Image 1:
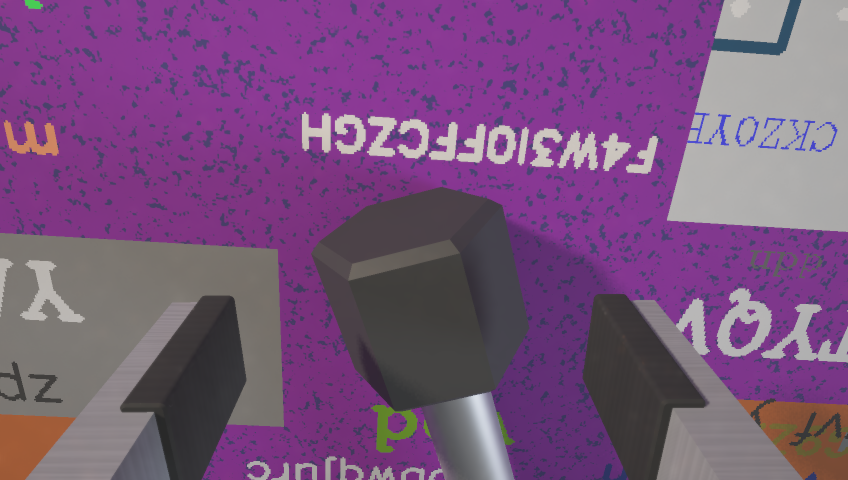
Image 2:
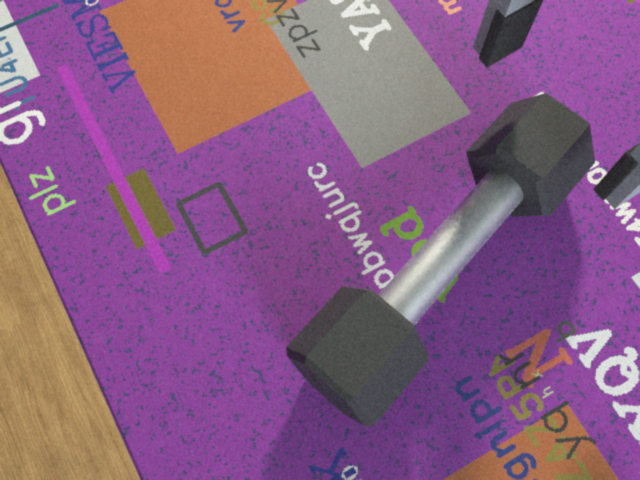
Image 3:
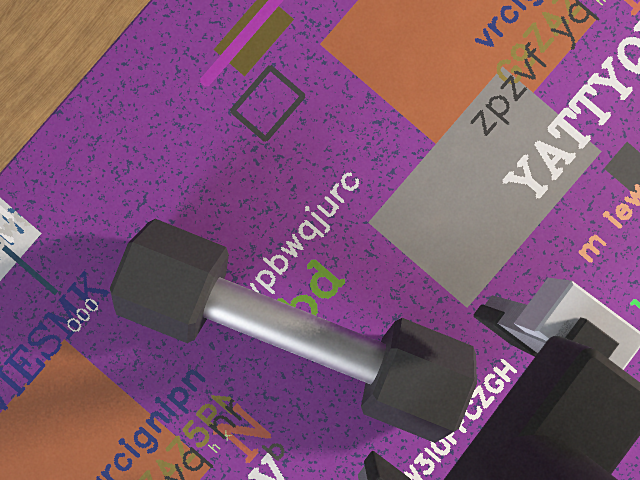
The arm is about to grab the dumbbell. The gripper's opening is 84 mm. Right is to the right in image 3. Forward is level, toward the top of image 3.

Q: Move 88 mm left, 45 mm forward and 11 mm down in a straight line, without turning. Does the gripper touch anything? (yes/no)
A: no
